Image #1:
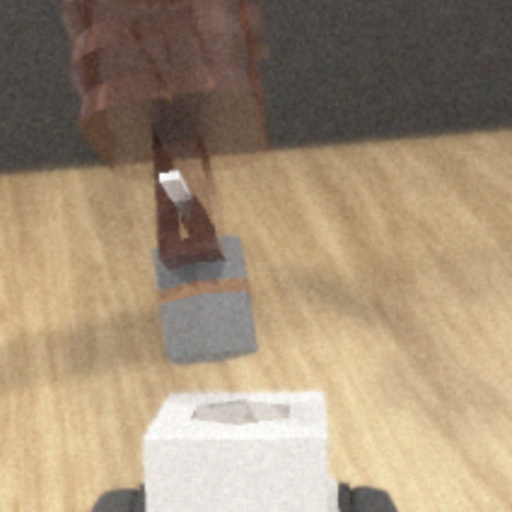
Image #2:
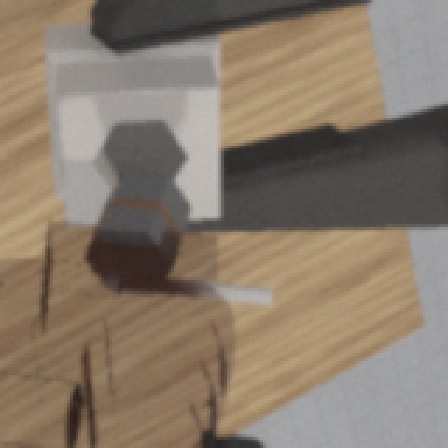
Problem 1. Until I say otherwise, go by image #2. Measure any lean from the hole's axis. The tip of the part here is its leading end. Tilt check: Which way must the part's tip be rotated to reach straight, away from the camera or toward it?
The tip must be rotated 7° away from the camera.
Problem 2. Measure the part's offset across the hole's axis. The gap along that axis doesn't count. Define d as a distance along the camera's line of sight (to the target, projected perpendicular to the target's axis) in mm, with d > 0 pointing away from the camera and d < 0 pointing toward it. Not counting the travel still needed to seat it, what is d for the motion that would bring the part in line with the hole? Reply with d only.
-3.0
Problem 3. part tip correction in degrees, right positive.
-17
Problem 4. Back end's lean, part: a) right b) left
b
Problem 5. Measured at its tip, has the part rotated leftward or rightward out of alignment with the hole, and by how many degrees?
Rightward, 17°
